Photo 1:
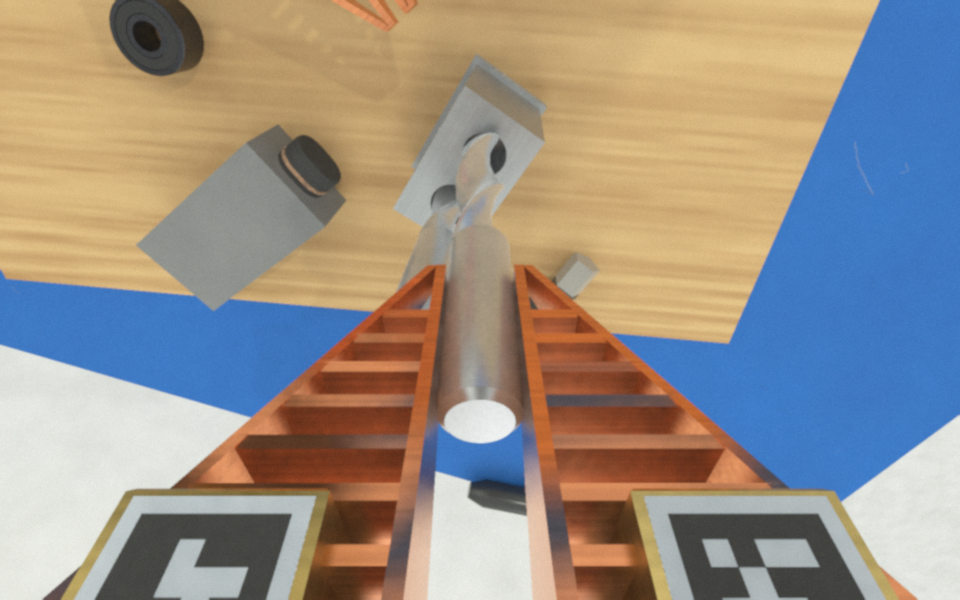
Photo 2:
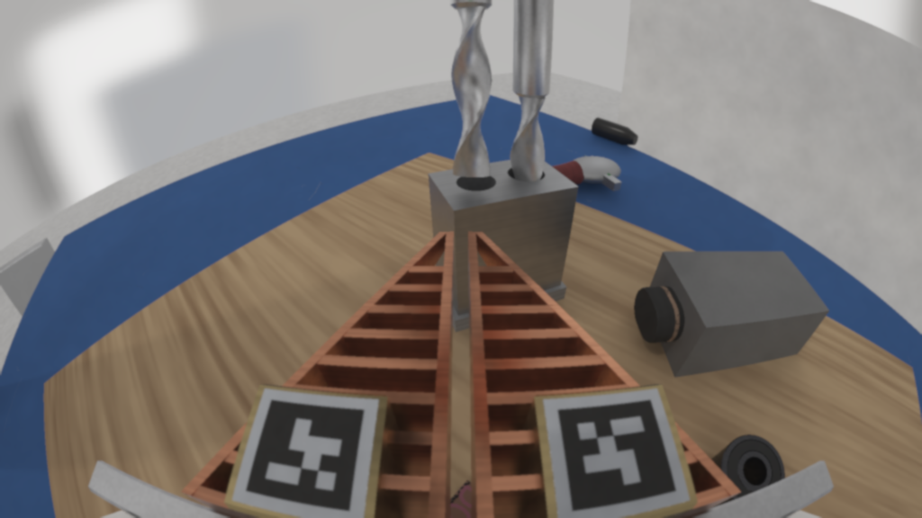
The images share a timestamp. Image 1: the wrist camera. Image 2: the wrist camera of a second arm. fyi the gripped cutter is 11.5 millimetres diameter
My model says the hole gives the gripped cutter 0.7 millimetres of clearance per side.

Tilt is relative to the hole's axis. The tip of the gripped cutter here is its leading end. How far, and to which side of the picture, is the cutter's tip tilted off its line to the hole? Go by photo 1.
5.3° to the left
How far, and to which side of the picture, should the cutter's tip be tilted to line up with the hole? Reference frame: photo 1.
5.3° to the right
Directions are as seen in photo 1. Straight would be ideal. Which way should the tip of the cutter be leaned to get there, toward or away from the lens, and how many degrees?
Away from the lens, 5.7°
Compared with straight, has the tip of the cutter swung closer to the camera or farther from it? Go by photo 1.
closer
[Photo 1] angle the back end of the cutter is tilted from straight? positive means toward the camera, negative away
-5.7°
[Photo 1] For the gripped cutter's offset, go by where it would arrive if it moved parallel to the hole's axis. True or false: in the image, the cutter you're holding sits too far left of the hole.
True
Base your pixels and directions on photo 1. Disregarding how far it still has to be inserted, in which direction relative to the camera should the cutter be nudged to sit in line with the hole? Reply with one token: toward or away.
away
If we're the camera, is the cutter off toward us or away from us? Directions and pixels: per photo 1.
toward us
